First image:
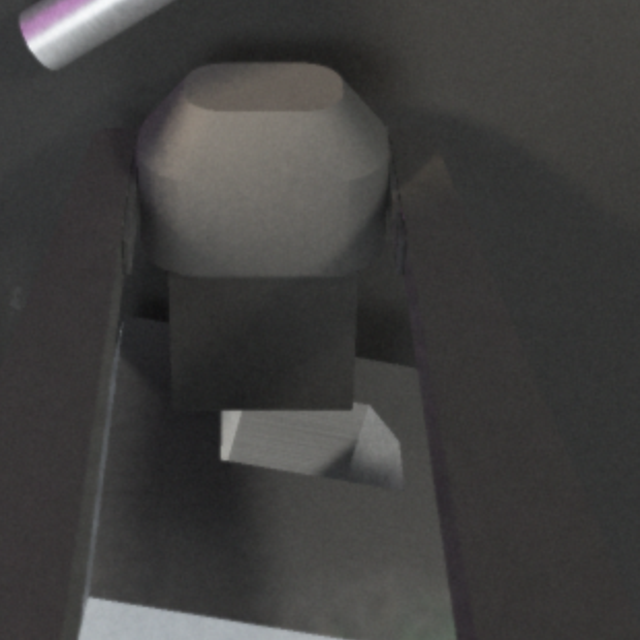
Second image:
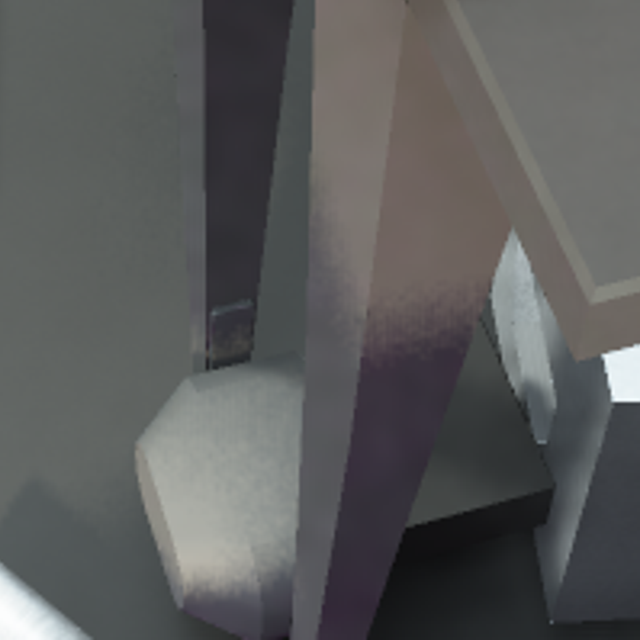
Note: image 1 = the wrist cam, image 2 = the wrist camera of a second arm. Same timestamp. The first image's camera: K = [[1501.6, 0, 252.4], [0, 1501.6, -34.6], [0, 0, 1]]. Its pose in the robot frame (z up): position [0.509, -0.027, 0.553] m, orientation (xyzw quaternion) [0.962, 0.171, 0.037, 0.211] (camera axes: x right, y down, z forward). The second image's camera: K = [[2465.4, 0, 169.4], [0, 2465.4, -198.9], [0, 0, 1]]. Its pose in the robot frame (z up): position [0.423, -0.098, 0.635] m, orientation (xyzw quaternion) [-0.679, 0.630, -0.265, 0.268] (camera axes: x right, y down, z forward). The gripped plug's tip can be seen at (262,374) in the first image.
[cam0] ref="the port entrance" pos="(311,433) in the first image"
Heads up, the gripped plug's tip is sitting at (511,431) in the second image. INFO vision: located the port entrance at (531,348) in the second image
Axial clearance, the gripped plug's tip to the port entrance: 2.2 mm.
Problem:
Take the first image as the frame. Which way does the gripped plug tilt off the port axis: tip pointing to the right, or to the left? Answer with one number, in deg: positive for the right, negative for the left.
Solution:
13
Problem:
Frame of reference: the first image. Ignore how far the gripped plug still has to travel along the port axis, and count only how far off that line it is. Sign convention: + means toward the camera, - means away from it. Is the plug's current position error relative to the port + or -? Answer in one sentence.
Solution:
The error is -.
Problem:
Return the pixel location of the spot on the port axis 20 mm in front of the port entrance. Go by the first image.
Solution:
(359,281)
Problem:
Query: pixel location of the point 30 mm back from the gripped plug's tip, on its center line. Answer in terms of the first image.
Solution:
(263,132)
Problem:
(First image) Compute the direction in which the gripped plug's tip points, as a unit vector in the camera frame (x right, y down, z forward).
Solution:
[0.00, 0.91, 0.41]
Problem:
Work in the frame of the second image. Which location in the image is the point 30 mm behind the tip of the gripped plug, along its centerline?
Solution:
(212,510)
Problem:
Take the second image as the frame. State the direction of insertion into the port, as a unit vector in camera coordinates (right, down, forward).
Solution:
[1.00, -0.03, 0.06]
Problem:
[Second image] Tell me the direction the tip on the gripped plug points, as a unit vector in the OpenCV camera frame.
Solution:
[0.96, -0.19, 0.21]
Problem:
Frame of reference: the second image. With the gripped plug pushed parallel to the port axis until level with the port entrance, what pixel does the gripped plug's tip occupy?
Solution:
(534,430)
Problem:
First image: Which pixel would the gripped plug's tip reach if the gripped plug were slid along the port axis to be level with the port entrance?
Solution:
(257,390)
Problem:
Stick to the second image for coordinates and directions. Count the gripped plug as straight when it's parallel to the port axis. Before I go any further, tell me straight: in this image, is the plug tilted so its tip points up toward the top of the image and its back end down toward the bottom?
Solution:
Yes
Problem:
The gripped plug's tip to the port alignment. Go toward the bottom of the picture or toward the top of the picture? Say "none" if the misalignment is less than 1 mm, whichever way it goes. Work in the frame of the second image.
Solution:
up
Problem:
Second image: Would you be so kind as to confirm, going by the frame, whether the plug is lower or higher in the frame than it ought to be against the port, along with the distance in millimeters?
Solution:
Lower, 7.6 mm
